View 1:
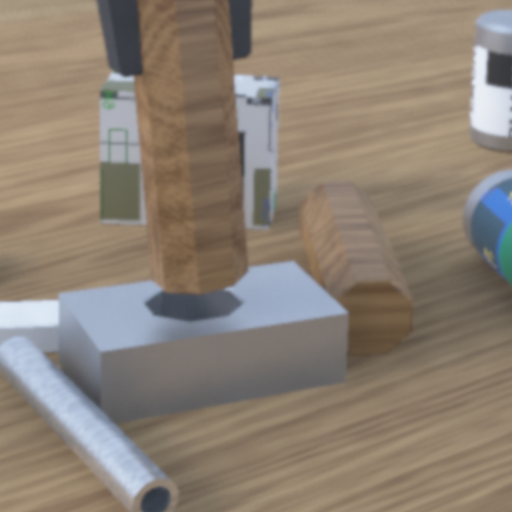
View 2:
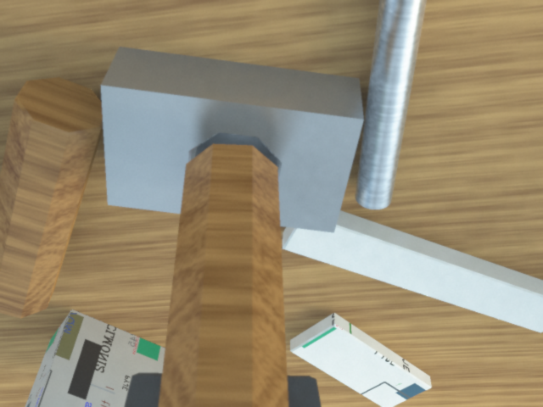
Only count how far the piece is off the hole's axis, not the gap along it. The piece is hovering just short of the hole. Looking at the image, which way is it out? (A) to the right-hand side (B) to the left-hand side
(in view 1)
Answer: A
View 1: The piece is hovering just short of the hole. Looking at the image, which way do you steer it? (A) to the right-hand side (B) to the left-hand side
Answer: B
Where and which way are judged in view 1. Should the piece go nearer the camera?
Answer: No
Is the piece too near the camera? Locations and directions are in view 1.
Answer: Yes
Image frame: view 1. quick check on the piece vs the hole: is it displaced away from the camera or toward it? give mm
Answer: toward the camera, 4.6 mm
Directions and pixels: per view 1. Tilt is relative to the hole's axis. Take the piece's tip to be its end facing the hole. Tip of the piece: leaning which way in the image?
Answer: Right
